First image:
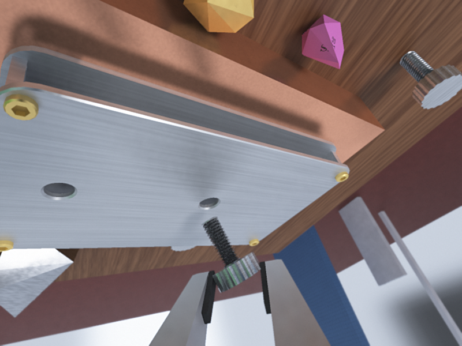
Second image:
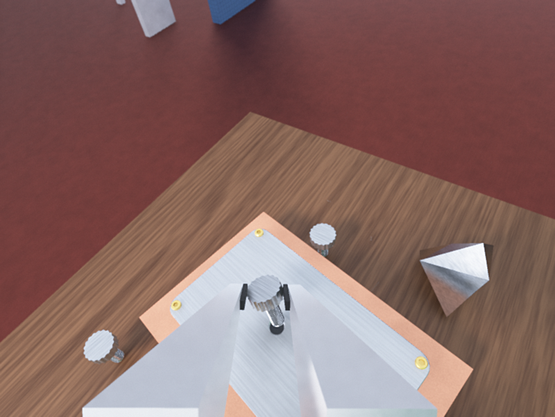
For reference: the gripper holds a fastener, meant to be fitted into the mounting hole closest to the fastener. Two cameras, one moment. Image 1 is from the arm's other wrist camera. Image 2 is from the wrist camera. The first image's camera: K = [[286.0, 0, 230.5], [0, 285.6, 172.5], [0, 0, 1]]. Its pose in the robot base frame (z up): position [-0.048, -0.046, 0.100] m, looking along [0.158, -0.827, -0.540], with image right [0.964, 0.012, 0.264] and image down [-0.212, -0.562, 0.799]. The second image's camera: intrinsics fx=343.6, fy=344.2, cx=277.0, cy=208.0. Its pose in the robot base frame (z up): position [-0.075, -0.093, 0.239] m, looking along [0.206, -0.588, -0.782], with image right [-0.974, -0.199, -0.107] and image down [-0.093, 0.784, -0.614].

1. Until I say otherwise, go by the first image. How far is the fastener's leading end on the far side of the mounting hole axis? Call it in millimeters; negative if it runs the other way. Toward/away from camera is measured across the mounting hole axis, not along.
0.8
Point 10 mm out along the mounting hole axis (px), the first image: (214, 224)
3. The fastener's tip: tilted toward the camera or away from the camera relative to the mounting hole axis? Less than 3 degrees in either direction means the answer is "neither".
Toward
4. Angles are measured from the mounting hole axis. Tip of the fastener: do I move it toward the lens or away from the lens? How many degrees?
Away from the lens, 16.9°
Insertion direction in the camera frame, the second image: [0.11, 0.61, 0.78]
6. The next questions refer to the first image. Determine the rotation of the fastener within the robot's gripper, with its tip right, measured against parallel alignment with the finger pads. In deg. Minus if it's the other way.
-19.2
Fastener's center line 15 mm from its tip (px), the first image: (226, 252)
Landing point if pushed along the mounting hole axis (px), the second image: (279, 325)
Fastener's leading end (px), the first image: (209, 220)
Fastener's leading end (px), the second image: (278, 321)
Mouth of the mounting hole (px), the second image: (276, 326)
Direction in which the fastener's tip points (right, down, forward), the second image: [0.30, 0.80, 0.52]
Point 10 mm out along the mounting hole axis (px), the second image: (274, 320)
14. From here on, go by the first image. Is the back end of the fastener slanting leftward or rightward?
It slants rightward.
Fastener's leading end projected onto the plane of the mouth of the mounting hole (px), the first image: (205, 205)
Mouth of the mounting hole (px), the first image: (209, 203)
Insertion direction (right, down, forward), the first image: [-0.26, -0.80, 0.54]
